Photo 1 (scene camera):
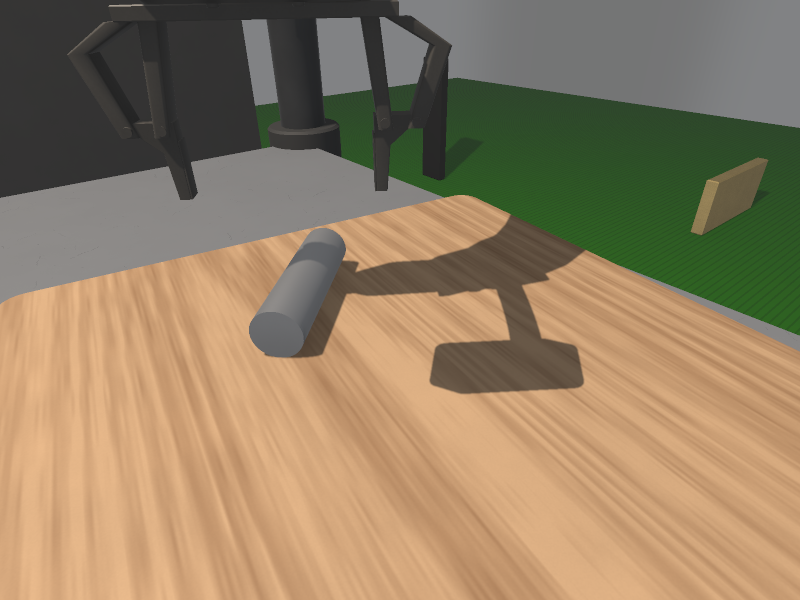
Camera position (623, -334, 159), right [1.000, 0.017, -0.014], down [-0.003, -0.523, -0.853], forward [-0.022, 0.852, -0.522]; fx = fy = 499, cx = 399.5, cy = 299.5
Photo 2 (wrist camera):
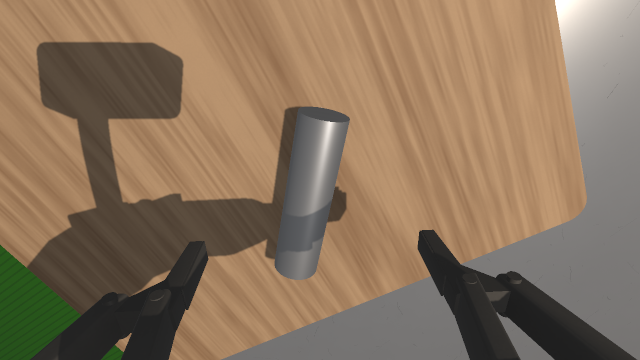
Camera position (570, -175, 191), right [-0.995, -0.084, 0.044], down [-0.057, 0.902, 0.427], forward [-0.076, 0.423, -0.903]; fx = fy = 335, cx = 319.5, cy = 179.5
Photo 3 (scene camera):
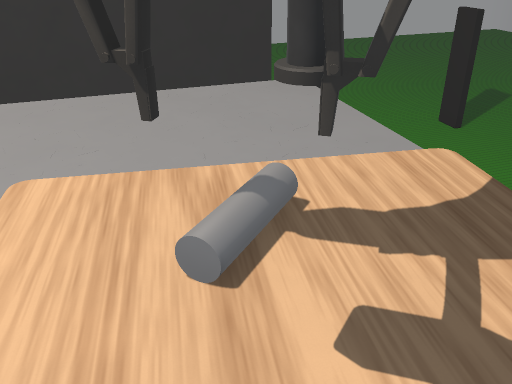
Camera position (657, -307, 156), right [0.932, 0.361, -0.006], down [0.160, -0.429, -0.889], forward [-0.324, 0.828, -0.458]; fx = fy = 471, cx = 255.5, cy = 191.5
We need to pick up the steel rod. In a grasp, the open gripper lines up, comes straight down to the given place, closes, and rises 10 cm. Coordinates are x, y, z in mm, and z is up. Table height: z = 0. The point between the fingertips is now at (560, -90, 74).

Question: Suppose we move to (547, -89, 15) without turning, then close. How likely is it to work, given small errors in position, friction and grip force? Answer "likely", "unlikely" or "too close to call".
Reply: too close to call
